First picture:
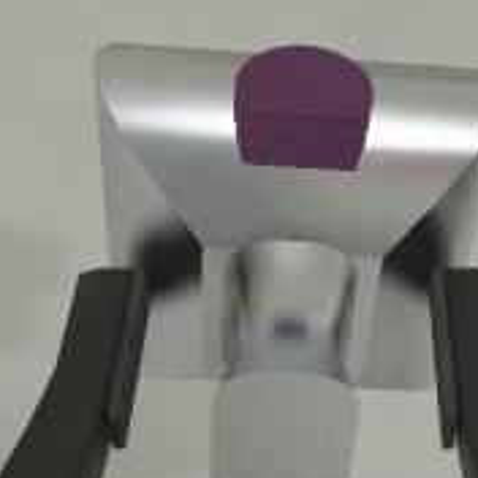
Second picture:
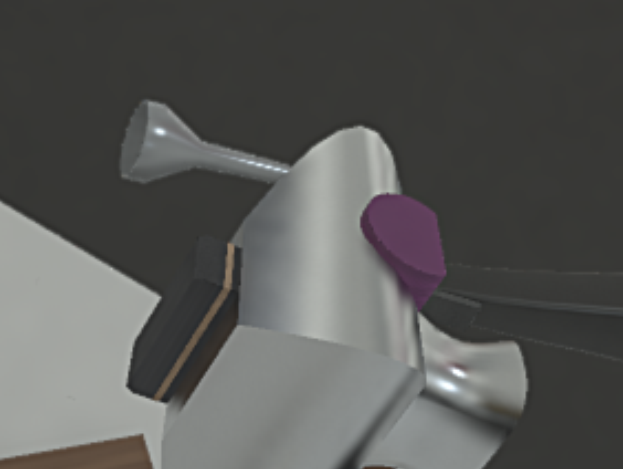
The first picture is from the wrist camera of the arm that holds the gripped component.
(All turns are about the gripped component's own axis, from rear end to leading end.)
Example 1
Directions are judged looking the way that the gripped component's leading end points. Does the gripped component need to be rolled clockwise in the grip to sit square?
No
